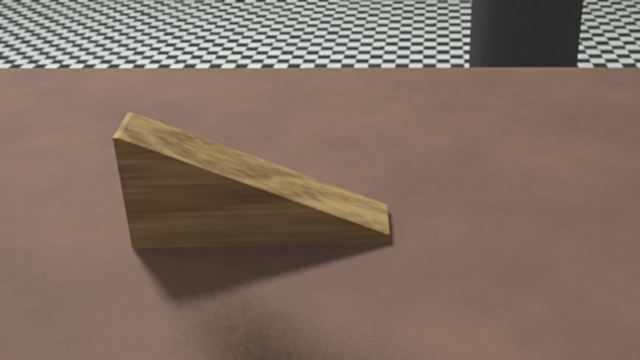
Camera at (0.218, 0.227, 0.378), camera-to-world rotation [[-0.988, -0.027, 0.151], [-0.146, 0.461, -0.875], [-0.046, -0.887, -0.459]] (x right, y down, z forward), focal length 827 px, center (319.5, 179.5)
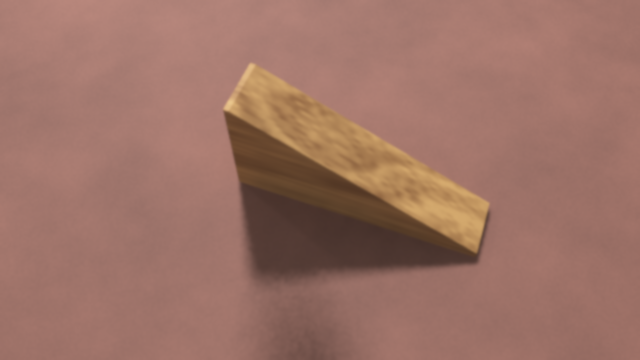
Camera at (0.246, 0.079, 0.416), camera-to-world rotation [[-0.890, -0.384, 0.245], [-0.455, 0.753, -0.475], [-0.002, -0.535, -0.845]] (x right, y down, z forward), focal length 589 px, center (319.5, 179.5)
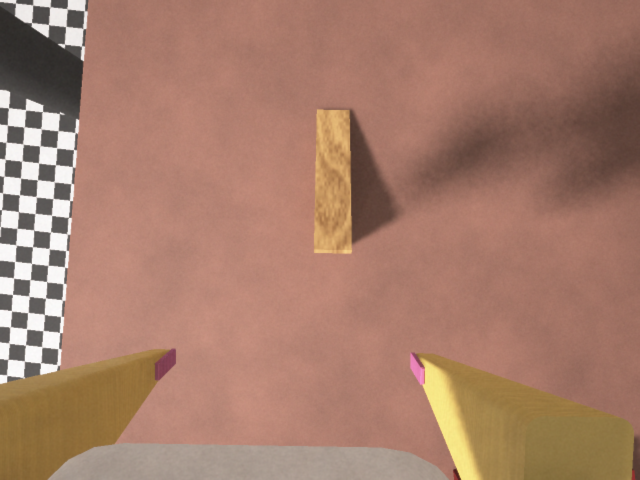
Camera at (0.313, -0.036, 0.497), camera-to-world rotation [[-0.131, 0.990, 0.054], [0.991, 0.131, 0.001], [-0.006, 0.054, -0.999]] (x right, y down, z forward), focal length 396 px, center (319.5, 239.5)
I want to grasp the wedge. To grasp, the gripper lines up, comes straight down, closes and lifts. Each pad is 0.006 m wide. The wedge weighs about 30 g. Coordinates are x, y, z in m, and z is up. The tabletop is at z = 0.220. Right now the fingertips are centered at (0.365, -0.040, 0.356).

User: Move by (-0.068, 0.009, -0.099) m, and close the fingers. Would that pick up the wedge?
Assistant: No.

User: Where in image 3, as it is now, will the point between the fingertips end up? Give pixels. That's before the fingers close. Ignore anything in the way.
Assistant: (334, 193)

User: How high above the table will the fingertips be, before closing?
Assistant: 0.036 m

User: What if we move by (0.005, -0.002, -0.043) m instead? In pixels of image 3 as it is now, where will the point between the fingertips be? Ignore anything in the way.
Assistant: (294, 335)

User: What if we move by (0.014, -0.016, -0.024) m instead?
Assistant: (254, 364)
